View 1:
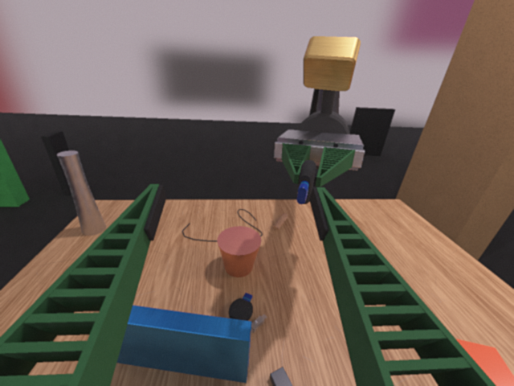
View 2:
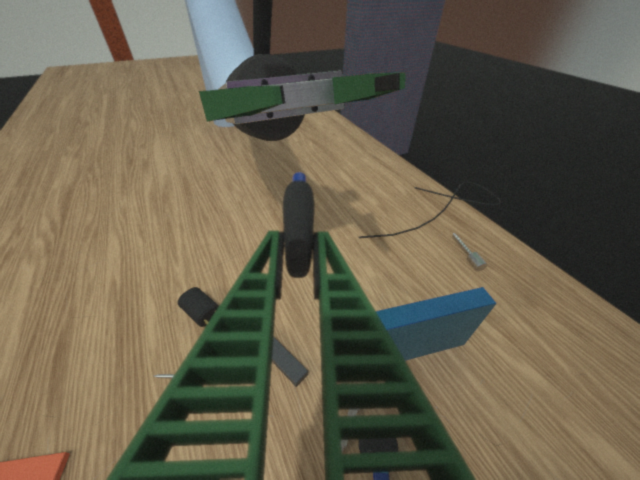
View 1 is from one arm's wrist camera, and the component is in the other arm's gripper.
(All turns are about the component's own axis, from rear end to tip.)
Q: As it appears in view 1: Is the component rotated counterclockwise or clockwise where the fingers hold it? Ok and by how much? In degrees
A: clockwise, 1°

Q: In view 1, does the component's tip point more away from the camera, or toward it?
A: toward

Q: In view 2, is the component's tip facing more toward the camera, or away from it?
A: away
